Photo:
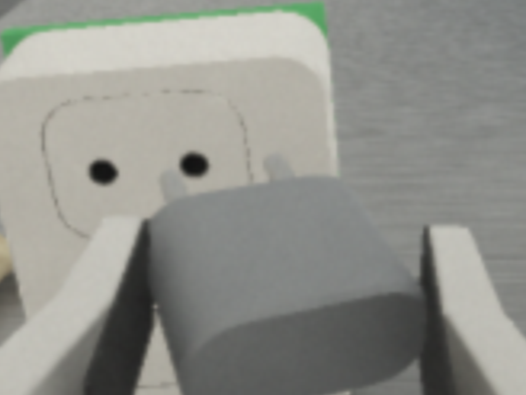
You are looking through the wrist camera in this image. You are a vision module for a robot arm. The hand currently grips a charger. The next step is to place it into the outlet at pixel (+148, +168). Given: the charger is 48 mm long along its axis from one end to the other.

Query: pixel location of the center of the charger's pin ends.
(222, 170)

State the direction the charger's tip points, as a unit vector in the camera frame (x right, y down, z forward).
[-0.32, -0.42, 0.85]

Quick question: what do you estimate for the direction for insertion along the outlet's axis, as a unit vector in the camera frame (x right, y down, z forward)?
[0.01, -0.39, 0.92]

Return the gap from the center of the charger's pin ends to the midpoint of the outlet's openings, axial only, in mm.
22.0 mm

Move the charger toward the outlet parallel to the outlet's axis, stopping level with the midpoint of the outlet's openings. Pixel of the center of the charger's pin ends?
(232, 116)

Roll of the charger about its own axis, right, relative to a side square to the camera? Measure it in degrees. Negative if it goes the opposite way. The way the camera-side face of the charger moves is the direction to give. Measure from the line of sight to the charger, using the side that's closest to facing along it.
21

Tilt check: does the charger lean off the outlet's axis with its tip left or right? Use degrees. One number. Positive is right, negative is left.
-20

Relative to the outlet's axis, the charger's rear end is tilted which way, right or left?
right

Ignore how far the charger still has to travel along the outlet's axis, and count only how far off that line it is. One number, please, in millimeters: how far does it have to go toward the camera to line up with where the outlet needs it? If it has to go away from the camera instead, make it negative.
-16.4 mm

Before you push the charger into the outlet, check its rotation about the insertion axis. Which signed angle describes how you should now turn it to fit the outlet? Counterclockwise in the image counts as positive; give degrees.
+6°

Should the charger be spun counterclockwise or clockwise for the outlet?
Counterclockwise
